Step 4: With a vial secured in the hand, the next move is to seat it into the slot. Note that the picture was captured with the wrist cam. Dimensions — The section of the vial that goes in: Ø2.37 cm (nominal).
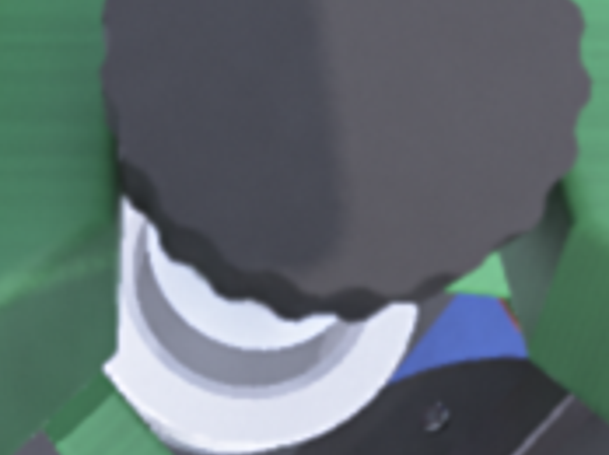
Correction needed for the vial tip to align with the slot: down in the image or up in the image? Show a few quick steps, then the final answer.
Tip at (257, 237), slot at (248, 265)
Gap along the axis ≈ 9.6 mm
Pushed straight in, it lands at (250, 253)
Its miss has a component of 12.0 px up in the image
Scale that way ≈ 8.65 px/mm
Offset = 12.0 / 8.65 = 1.4 mm
Answer: Down
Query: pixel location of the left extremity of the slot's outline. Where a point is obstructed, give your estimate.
(132, 264)
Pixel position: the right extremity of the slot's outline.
(364, 266)
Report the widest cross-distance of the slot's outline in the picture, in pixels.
236
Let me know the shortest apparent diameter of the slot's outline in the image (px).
229
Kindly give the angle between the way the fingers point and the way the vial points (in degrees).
60
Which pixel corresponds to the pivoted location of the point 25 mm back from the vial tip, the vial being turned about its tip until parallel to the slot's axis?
(282, 182)
